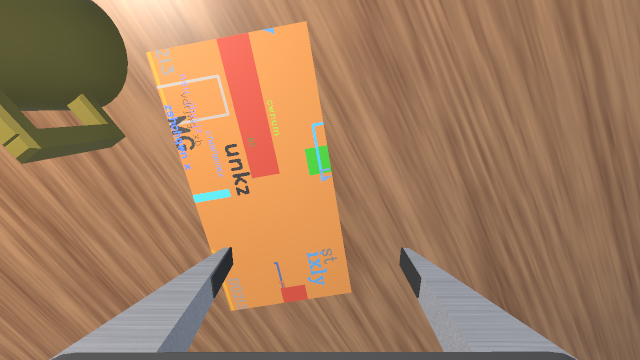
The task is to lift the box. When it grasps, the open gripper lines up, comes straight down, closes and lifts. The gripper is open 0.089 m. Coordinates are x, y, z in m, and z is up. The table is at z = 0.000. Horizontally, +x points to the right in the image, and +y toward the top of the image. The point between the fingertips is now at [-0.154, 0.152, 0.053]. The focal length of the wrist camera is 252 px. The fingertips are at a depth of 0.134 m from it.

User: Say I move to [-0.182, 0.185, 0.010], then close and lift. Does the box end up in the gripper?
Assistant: Yes.
